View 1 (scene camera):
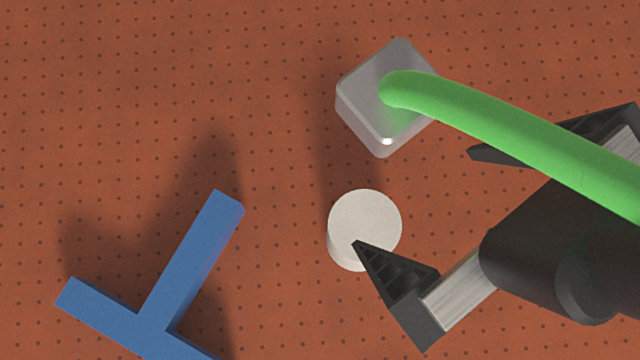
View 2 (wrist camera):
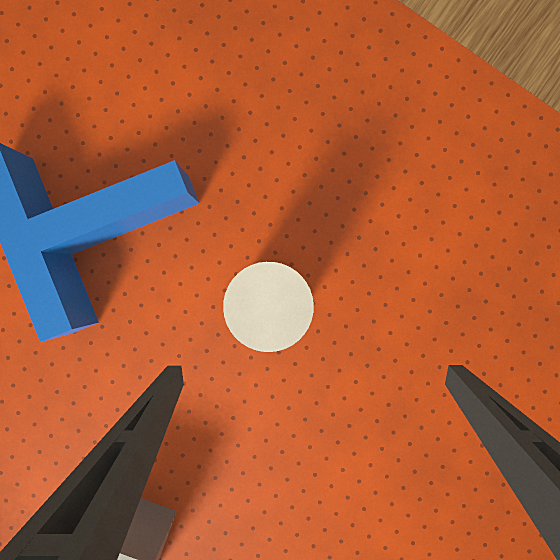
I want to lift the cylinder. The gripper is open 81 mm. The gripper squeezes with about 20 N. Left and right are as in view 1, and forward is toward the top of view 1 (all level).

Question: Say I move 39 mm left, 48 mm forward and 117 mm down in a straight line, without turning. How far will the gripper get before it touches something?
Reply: All the way
